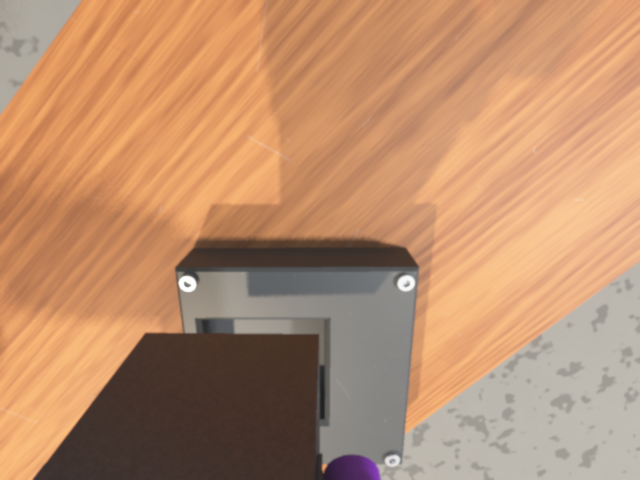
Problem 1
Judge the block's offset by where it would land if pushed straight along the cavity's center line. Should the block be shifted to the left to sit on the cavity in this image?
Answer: No
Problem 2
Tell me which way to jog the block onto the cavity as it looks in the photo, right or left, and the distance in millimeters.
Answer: Right, 7 millimeters
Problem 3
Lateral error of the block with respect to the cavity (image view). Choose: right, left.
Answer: Left
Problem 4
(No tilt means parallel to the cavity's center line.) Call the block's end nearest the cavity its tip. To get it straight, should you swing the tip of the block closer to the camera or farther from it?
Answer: farther
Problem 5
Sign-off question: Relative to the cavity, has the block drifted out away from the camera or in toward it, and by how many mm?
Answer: In toward the camera, 24 mm
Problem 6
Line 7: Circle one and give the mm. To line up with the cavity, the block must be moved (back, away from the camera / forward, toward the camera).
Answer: Back, away from the camera, 24 mm
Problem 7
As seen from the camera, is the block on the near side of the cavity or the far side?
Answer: near
